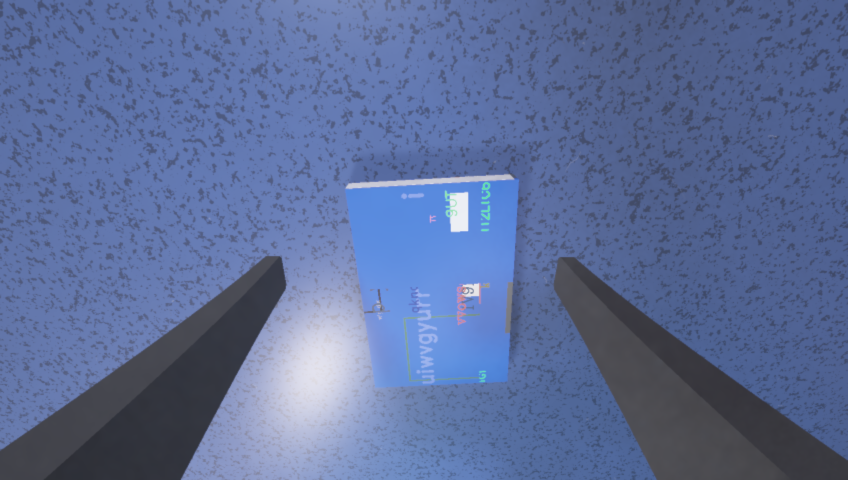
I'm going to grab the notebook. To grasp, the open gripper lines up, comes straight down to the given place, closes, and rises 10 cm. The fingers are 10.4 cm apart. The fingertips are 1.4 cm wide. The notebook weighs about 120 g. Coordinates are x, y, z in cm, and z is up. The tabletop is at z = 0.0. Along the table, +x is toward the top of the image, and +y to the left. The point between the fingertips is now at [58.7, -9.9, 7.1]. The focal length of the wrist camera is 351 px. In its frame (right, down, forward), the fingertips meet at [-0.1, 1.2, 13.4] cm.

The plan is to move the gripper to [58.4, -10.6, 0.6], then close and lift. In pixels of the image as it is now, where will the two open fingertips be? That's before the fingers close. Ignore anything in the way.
[338, 217] and [526, 217]

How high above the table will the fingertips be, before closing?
0.6 cm

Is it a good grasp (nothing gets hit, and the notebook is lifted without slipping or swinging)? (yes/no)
yes
